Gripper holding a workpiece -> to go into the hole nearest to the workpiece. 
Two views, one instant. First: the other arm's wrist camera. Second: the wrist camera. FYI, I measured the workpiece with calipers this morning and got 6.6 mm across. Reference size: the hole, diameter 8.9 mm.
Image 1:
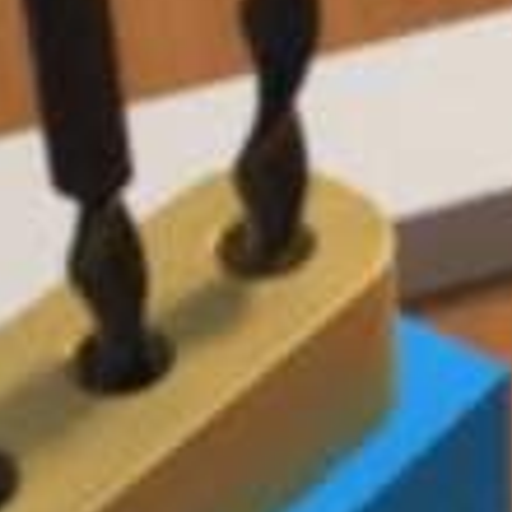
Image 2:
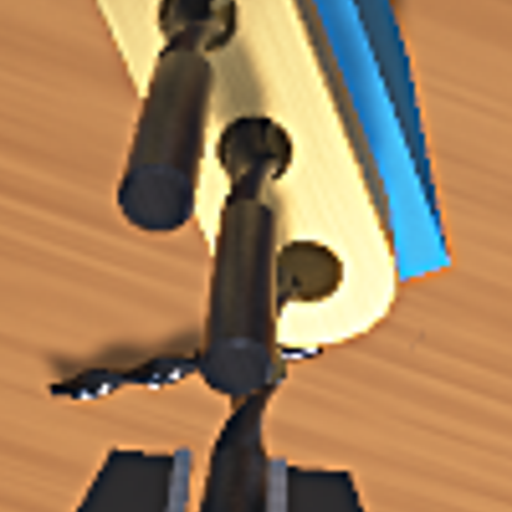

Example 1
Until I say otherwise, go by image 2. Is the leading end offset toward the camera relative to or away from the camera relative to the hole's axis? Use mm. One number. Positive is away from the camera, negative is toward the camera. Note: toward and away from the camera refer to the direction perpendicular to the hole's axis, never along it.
-1

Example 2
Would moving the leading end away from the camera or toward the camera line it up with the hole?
Away

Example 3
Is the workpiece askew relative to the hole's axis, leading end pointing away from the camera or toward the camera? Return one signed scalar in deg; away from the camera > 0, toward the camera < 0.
-5

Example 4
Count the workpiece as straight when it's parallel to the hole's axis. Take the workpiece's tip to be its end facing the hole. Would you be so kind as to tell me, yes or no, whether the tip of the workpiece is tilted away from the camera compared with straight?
No

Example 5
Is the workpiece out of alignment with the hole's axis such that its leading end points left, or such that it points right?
Right

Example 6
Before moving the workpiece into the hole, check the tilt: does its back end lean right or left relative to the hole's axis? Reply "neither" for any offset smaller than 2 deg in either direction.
Left
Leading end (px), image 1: (265, 246)
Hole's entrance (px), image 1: (262, 244)
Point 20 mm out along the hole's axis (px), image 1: (245, 58)
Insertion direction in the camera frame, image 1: [-0.01, 0.73, 0.68]
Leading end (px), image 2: (276, 274)
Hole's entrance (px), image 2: (306, 272)
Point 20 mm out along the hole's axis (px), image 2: (306, 362)
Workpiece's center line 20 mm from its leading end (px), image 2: (257, 377)
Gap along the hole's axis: 3 mm
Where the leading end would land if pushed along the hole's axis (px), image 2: (276, 262)
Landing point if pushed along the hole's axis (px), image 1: (268, 274)

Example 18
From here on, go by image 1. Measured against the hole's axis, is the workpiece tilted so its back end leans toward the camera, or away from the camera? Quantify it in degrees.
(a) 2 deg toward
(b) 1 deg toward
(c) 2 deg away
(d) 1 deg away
a

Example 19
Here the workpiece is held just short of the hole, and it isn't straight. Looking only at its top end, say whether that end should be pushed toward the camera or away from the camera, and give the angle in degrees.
Away from the camera, 2°
